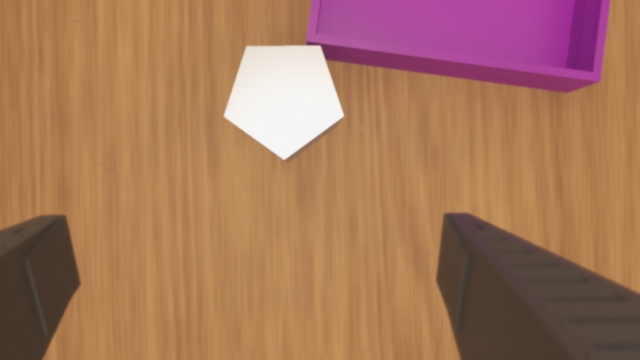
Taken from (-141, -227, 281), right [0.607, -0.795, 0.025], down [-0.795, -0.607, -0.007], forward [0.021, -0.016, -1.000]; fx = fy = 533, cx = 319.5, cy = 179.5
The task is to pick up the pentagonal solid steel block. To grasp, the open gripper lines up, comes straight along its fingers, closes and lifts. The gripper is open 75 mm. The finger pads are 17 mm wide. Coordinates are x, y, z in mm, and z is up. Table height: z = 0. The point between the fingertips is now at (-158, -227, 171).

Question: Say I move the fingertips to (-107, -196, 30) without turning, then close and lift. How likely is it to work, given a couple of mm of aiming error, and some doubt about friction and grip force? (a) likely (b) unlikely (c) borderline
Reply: a
